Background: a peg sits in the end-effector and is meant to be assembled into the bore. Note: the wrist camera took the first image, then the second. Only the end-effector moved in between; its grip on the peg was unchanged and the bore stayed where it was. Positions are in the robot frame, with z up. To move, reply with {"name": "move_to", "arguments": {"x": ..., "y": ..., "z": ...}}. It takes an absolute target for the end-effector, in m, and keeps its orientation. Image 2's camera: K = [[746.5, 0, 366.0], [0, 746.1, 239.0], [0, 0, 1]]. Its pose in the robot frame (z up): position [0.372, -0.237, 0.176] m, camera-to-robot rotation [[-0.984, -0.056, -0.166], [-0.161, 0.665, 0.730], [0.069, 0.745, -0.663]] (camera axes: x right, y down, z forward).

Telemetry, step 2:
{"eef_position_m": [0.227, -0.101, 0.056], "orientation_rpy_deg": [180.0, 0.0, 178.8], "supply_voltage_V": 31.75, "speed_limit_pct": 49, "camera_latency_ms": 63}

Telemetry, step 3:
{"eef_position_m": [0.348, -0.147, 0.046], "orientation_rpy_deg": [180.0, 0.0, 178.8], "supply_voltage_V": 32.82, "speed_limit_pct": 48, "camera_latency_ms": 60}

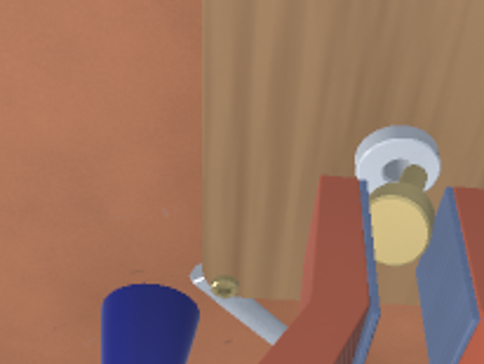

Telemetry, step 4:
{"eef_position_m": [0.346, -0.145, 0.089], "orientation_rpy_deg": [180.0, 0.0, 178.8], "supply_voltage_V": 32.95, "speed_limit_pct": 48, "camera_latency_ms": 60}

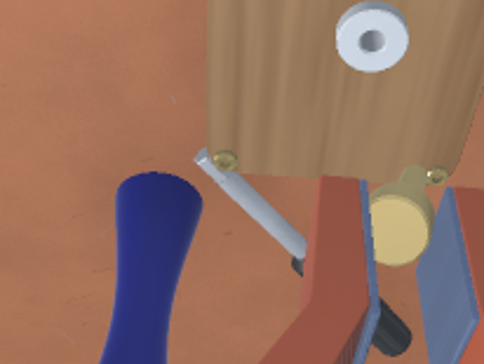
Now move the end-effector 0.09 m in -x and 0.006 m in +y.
{"name": "move_to", "arguments": {"x": 0.256, "y": -0.139, "z": 0.089}}
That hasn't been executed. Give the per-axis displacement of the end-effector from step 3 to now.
[-0.002, 0.002, 0.043]
